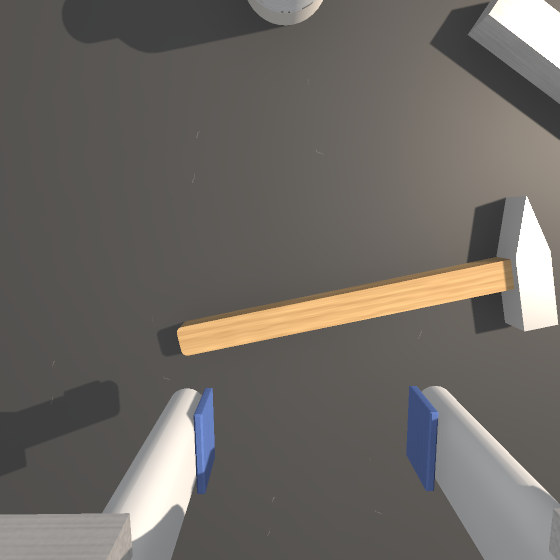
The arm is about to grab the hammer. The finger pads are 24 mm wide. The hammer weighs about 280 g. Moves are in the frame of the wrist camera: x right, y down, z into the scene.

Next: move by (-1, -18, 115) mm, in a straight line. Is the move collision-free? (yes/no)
yes
